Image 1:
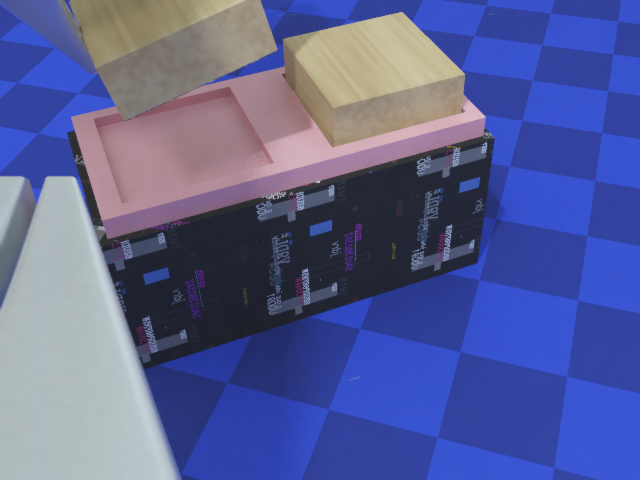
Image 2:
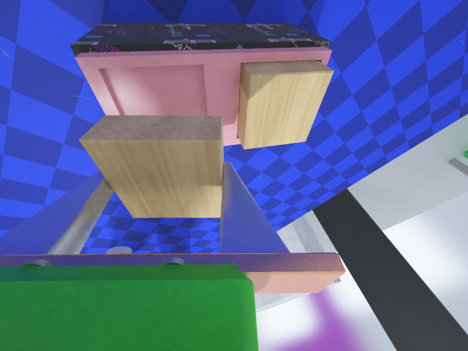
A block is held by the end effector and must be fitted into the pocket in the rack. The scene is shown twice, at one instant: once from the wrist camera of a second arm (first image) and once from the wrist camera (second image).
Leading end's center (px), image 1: (181, 52)
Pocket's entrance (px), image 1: (180, 140)
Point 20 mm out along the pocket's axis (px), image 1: (172, 96)
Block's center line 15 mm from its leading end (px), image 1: (164, 14)
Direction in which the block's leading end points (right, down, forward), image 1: [0.26, 0.69, 0.68]
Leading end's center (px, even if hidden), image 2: (176, 159)
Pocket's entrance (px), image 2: (165, 112)
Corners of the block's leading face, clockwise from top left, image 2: (108, 116), (220, 116), (223, 189), (145, 189)
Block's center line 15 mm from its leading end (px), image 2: (170, 178)
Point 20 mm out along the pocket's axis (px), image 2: (165, 128)
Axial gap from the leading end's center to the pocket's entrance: 40.9 mm
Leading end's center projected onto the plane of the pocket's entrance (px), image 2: (175, 121)
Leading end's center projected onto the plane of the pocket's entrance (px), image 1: (197, 147)
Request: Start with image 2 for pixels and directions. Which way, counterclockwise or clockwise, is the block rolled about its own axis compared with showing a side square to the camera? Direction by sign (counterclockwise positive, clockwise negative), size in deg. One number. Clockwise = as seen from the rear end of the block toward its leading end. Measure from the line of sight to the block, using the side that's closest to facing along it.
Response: +25
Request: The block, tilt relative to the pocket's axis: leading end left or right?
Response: Right
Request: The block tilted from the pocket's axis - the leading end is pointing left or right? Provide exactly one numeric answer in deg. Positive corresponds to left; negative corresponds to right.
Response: -13
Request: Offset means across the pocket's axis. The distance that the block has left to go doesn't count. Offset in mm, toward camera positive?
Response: -6.3 mm
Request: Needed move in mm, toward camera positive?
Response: 6.3 mm
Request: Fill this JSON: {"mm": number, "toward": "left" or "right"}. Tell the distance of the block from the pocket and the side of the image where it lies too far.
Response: {"mm": 6.4, "toward": "right"}
